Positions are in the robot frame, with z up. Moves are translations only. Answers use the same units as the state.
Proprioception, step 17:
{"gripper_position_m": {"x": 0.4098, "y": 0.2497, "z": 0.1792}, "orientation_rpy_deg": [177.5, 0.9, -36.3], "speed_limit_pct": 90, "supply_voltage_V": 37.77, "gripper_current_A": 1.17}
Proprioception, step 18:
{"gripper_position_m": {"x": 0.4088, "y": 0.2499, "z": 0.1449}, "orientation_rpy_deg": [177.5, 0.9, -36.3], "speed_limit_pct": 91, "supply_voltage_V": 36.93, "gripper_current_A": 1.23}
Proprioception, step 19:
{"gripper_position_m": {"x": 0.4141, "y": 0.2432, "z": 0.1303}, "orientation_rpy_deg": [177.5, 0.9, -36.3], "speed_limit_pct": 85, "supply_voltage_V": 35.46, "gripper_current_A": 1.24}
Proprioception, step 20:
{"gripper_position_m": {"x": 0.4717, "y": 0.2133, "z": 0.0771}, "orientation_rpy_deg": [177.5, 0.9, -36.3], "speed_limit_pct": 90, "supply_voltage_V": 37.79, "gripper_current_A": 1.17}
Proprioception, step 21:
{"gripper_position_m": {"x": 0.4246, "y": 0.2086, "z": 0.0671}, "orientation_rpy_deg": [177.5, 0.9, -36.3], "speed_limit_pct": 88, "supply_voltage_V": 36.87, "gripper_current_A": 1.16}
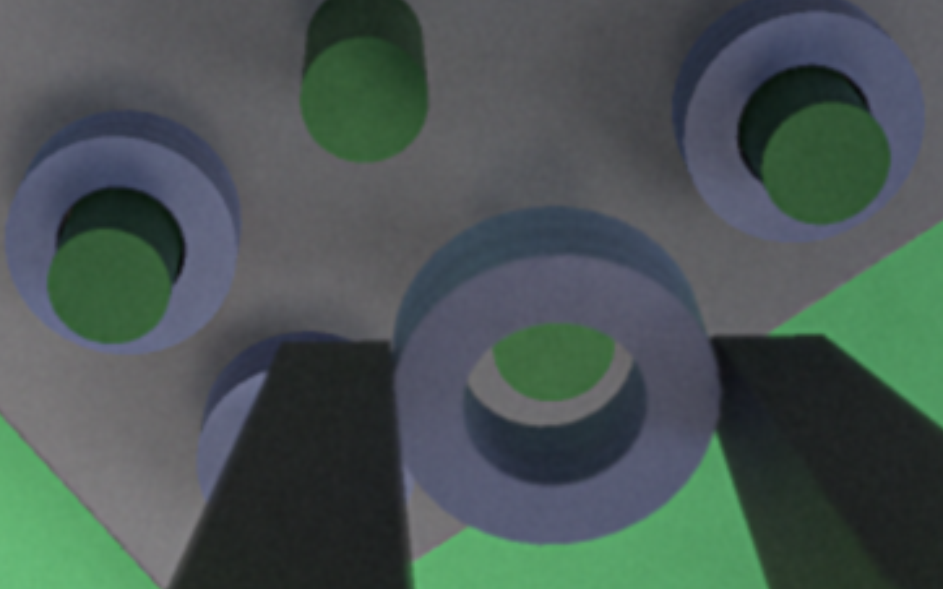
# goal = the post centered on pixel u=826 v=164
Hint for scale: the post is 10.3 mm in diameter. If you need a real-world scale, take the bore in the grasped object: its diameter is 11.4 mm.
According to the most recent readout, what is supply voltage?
36.87 V

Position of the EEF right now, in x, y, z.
{"x": 0.4246, "y": 0.2086, "z": 0.0671}

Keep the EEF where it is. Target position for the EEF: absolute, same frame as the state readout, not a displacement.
{"x": 0.4246, "y": 0.2086, "z": 0.0671}

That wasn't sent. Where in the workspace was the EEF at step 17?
{"x": 0.4098, "y": 0.2497, "z": 0.1792}
